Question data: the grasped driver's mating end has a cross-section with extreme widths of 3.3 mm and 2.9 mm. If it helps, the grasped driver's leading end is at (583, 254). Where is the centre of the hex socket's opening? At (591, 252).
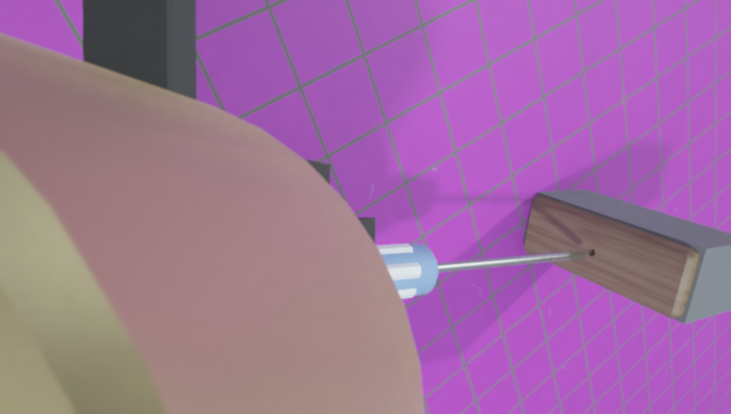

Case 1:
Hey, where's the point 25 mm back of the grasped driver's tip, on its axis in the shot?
(542, 258)
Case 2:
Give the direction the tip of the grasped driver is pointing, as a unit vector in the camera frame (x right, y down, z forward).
[0.84, -0.01, 0.55]
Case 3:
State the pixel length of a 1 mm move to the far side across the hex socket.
2.1
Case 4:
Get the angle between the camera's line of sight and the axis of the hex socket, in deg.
36
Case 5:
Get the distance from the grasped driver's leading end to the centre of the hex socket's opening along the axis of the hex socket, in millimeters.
5.9
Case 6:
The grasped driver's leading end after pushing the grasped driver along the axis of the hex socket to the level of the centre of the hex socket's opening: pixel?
(592, 252)
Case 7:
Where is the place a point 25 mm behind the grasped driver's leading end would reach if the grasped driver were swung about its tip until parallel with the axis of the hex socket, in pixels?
(541, 260)
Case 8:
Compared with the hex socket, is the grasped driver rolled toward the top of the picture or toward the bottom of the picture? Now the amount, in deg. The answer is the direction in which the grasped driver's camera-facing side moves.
Hard to tell from this view: somewhere between 34 deg up and 0 deg. A closer look or another angle would help.
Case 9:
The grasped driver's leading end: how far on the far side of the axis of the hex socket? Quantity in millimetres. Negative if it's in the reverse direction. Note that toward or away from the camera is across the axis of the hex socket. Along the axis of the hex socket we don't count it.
-0.6
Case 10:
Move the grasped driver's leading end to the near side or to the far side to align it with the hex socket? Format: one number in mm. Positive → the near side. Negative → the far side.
-0.6
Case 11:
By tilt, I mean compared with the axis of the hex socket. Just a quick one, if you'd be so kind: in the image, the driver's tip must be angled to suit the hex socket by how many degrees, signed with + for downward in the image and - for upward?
-2°
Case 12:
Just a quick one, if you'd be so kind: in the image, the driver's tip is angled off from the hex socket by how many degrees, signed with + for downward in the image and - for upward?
+2°
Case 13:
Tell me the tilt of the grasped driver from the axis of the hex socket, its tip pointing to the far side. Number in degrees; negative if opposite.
1
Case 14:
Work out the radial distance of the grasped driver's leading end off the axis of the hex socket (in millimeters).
0.7
